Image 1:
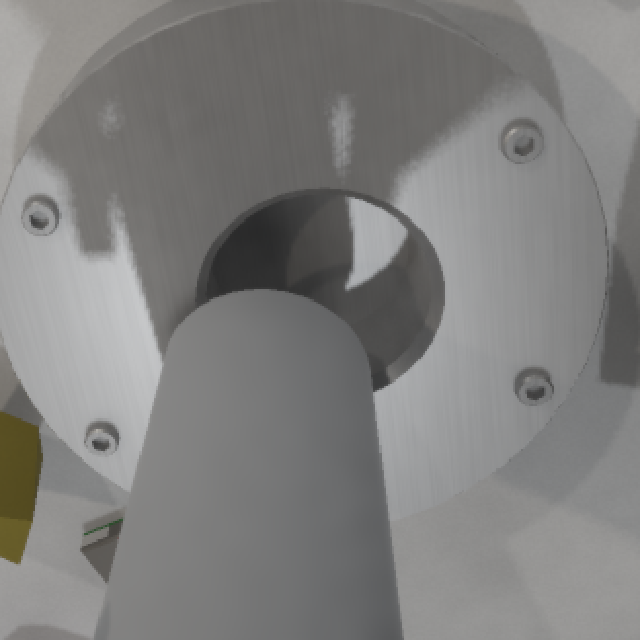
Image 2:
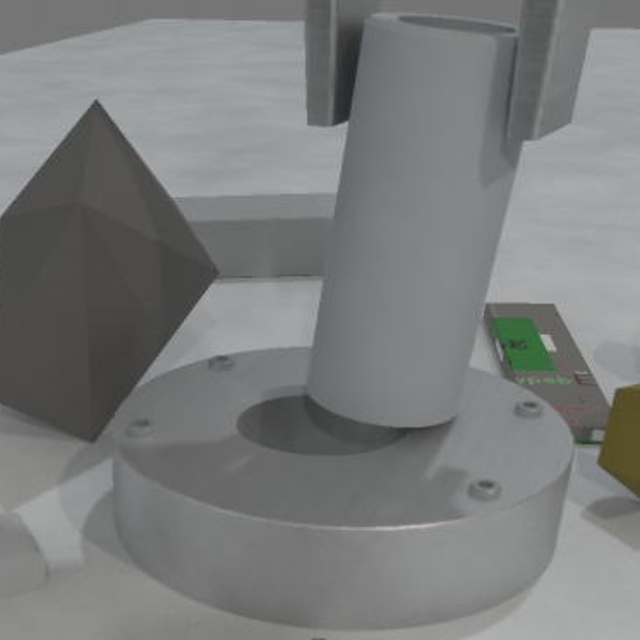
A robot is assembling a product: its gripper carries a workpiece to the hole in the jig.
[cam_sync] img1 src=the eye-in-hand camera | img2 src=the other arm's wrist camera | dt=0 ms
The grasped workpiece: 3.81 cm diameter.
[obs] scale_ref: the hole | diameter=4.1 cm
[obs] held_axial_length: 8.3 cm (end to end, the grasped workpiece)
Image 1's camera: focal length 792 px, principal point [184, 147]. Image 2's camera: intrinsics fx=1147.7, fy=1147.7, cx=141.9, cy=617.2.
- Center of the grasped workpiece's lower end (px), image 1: [265, 377]
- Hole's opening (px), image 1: [319, 301]
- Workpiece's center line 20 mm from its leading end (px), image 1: [260, 457]
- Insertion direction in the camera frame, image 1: [0.05, -0.35, 0.94]
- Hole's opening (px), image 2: [319, 417]
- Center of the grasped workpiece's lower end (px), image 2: [381, 395]
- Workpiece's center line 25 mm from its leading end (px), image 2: [401, 297]
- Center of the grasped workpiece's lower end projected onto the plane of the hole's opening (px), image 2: [380, 407]
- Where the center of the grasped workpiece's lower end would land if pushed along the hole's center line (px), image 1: [265, 367]
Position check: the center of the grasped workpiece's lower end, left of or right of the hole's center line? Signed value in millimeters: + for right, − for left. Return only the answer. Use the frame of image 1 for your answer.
-11
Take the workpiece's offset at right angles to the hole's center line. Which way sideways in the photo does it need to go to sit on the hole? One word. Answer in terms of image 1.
right
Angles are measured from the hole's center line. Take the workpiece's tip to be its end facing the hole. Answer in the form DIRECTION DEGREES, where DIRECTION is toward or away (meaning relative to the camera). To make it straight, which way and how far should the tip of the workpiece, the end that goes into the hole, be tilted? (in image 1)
away 1.7
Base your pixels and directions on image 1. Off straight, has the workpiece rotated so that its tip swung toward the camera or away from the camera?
Toward the camera
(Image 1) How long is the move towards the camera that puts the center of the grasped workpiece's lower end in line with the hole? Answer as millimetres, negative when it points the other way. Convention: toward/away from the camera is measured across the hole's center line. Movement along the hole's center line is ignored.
13
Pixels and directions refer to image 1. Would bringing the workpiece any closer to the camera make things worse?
No
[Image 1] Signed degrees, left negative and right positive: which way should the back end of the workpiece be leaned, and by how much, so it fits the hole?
+5.2°
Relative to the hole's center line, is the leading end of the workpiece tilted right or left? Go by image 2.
Left
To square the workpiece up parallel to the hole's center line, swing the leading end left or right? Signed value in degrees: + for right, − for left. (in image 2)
5.5
